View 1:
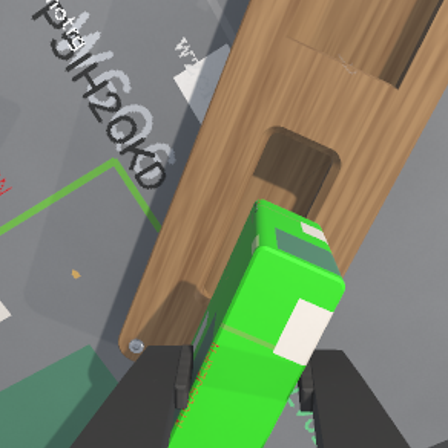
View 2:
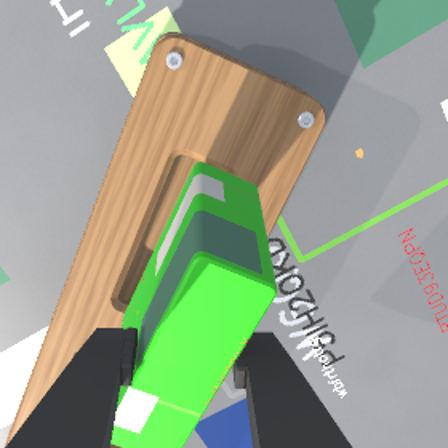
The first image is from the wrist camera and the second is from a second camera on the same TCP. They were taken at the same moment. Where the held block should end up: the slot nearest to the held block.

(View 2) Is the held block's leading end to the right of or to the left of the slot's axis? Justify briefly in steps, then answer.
Leading end at (186, 257), slot at (172, 243)
Gap along the axis ≈ 29.2 mm
Pushed straight in, it lands at (182, 219)
Its miss has a component of 11.7 px to the right
Scale that way ≈ 3.59 px/mm
Offset = 11.7 / 3.59 = 3.3 mm
Answer: right
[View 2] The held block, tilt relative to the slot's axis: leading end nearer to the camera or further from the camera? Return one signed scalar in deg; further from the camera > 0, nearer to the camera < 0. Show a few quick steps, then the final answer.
Leading end at (186, 257)
30 mm back along its center line: (184, 328)
If it were straight, that would be at (192, 312)
The difference has a component of 16.1 px further from the camera
At about 4.48 px/mm, that's 16.1 / 4.48 = 3.6 mm
Its back end leans asin(3.6 / 30) = 7° that way, so its leading end points nearer to the camera
Answer: -7
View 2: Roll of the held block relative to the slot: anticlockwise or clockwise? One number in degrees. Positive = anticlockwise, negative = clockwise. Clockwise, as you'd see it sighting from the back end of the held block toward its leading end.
-1
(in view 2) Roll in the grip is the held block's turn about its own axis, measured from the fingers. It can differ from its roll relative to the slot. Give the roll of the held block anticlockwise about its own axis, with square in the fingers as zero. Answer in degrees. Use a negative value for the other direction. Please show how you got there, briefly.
Across its leading end, its midline runs from (158, 246) to (214, 268)
Square in the fingers, that would run from (155, 256) to (216, 258)
So it's rolled about 23° clockwise
Answer: -23
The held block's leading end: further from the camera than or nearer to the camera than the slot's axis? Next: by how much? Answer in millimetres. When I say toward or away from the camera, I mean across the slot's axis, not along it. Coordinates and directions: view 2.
nearer, 6.8 mm
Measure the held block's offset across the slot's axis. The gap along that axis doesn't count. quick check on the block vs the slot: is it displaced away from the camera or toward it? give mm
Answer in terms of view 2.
toward the camera, 6.8 mm
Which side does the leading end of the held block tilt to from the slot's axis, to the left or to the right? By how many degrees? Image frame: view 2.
right, 3°
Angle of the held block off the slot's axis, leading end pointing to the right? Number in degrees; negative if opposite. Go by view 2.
3
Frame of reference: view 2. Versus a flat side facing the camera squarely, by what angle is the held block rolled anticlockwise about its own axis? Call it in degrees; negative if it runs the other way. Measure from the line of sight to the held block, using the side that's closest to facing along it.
-23
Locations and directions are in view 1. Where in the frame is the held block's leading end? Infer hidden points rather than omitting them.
(246, 305)
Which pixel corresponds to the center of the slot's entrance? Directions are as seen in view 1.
(263, 232)
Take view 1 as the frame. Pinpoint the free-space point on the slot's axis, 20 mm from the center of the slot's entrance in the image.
(260, 261)
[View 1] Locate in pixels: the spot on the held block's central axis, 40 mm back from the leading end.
(244, 376)
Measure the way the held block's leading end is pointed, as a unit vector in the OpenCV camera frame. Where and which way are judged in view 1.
[0.03, -0.37, 0.93]
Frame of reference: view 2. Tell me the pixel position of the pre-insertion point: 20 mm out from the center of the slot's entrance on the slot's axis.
(174, 270)
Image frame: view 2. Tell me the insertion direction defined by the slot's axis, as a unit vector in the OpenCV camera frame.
[-0.02, -0.47, 0.88]
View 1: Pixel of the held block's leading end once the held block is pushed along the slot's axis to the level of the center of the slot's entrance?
(252, 258)
